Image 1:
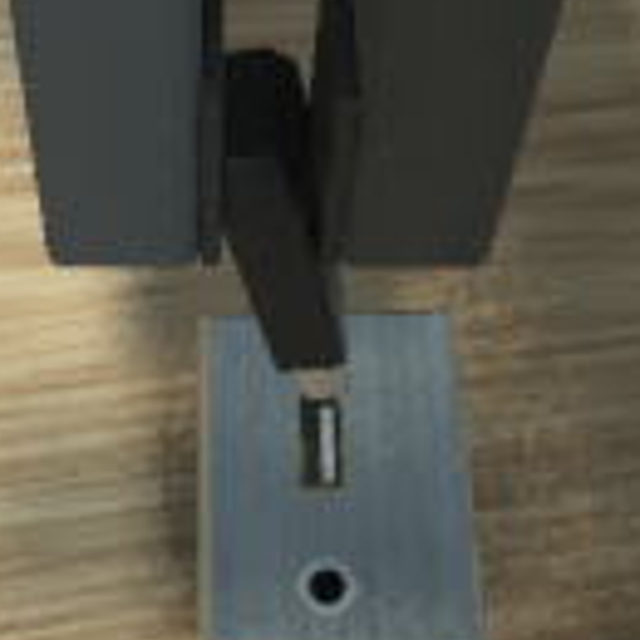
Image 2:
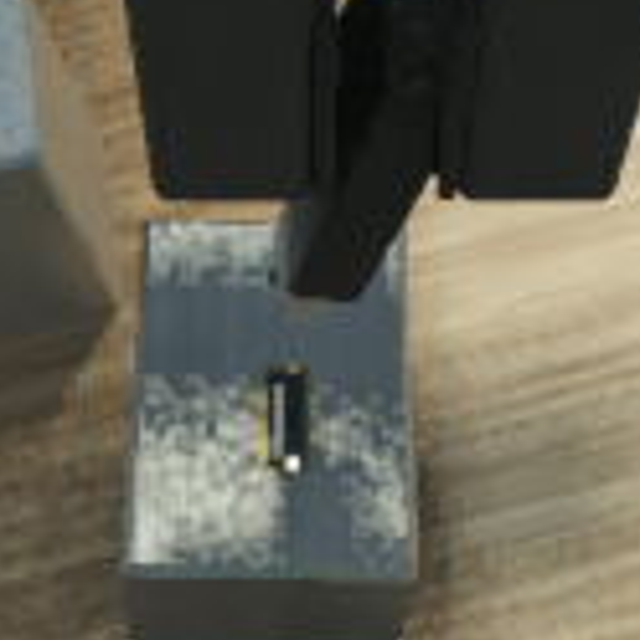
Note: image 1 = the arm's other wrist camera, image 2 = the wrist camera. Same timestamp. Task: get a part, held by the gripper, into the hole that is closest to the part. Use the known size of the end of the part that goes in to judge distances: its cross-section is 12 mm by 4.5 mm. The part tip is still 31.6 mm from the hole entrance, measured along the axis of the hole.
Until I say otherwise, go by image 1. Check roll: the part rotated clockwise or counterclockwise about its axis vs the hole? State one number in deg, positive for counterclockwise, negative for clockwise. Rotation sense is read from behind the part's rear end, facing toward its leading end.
0
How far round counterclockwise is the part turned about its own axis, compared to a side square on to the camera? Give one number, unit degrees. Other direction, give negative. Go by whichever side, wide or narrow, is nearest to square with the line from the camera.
-13
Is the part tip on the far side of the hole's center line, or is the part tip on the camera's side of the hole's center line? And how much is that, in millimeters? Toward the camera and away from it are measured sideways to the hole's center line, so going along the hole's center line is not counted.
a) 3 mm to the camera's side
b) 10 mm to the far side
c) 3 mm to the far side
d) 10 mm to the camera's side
a
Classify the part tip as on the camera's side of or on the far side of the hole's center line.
camera's side
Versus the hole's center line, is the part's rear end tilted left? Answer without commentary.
yes
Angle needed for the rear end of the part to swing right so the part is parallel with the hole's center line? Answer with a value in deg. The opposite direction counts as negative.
10
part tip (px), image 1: [326, 348]
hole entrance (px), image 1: [320, 441]
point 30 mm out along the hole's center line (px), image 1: [325, 327]
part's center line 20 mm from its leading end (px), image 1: [295, 251]
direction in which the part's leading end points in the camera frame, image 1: [0.21, 0.55, 0.81]
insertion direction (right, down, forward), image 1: [0.05, 0.54, 0.84]
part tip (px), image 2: [297, 270]
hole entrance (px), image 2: [286, 418]
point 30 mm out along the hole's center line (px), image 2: [295, 306]
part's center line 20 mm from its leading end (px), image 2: [342, 178]
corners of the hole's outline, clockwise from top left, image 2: [266, 370], [306, 370], [306, 468], [264, 467]
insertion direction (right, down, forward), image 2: [-0.05, 0.53, 0.85]
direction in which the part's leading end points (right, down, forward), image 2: [-0.21, 0.50, 0.84]
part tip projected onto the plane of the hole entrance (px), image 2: [286, 392]
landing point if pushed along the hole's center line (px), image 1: [321, 467]
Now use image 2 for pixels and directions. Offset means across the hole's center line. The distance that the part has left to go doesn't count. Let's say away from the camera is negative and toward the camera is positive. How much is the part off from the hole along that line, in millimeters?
-3 mm
